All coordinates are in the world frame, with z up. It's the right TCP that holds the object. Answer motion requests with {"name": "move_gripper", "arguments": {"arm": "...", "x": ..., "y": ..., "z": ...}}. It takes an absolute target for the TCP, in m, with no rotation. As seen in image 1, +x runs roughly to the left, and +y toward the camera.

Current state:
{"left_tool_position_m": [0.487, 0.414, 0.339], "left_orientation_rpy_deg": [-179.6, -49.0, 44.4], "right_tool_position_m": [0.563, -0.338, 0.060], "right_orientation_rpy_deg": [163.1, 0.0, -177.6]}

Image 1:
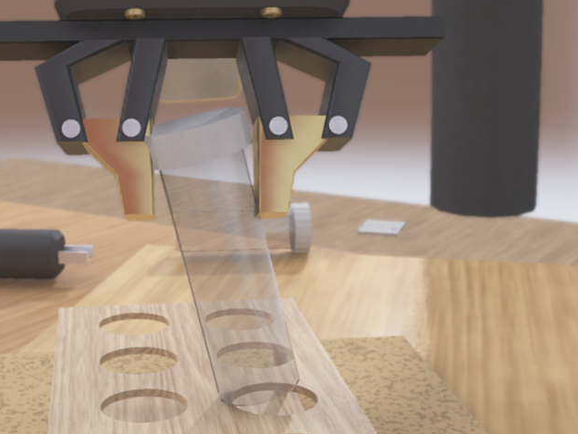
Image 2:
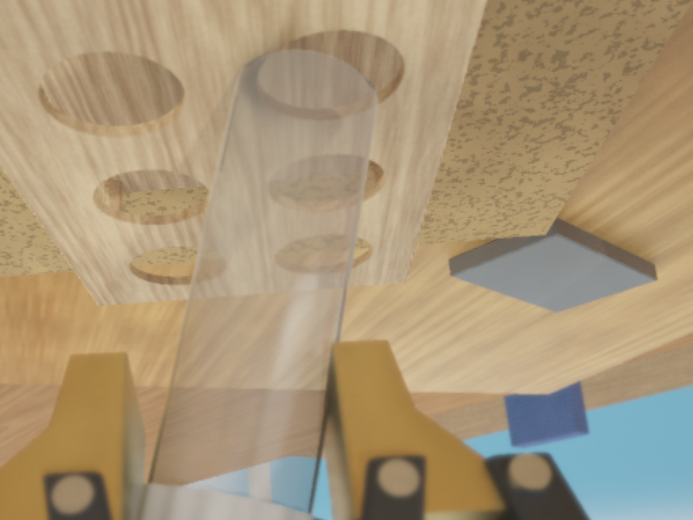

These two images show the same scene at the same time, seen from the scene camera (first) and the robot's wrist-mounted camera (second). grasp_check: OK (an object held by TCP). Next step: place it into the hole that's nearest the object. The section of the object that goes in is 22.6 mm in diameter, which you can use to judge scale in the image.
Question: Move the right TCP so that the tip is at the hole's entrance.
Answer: {"name": "move_gripper", "arguments": {"arm": "right", "x": 0.559, "y": -0.338, "z": 0.057}}

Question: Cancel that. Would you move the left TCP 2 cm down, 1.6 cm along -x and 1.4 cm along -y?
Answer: {"name": "move_gripper", "arguments": {"arm": "left", "x": 0.471, "y": 0.400, "z": 0.319}}
